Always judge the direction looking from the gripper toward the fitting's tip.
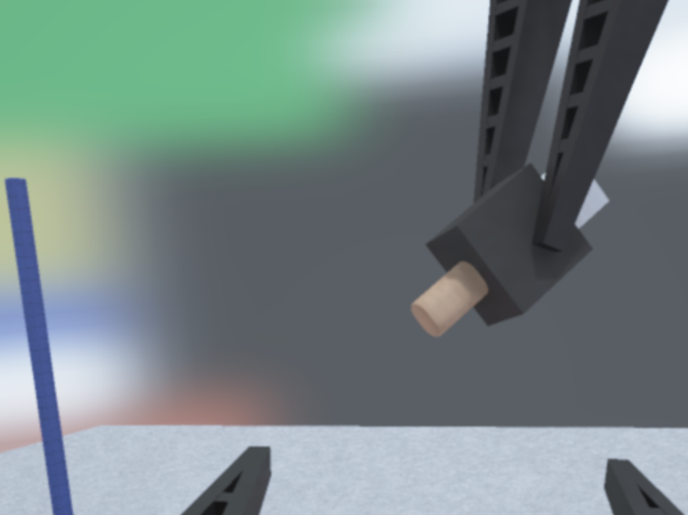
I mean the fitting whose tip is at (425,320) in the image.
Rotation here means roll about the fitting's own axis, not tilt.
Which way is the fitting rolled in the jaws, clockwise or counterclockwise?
Clockwise
